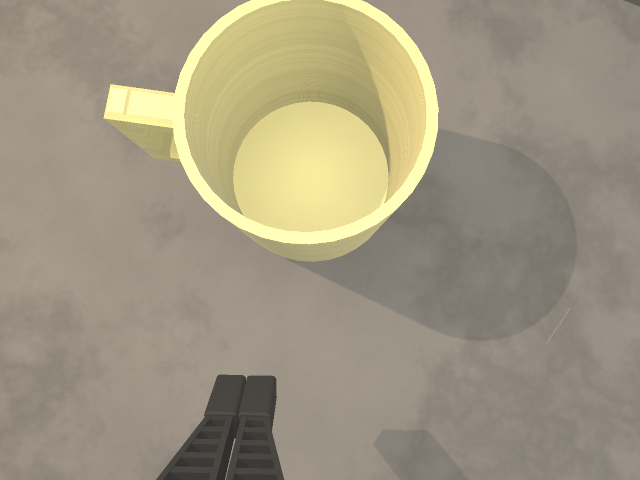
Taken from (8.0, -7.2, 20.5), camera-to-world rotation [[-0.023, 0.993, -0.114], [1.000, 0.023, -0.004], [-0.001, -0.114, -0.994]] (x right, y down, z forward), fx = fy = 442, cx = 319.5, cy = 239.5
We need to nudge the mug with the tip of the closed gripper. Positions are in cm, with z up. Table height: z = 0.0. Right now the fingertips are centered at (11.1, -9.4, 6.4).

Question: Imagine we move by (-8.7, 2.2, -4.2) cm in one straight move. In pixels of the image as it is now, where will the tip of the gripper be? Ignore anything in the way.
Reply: (323, 157)

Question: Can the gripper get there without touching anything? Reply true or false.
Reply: false

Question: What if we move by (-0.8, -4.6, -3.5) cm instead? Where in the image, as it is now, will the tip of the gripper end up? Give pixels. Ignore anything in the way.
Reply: (143, 342)

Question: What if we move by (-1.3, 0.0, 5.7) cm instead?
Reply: (199, 379)

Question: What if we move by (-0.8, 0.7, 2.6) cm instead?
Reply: (259, 378)
